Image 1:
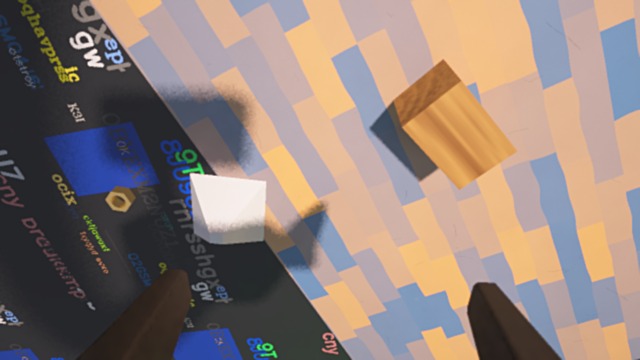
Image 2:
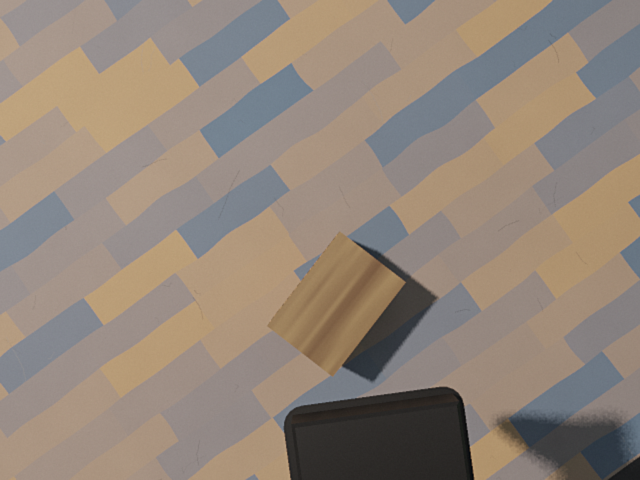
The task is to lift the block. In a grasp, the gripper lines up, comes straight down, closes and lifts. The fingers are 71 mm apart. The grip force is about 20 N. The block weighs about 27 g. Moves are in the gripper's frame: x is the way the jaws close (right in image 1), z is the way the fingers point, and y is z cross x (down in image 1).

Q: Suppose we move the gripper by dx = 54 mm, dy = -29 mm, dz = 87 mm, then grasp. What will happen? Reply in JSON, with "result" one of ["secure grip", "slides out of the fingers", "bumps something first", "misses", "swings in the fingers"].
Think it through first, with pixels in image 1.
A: Open fingertips: [381, 76] and [562, 81]
Their height above the table: 37 mm
Way in: clear.
Between the pads: nothing. They close 3 mm short of it.
Answer: {"result": "misses"}

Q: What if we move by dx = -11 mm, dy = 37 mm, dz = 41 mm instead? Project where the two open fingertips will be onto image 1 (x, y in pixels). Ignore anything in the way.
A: [208, 275] and [391, 283]

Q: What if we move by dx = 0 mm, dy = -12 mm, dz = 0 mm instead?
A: [181, 249] and [480, 261]
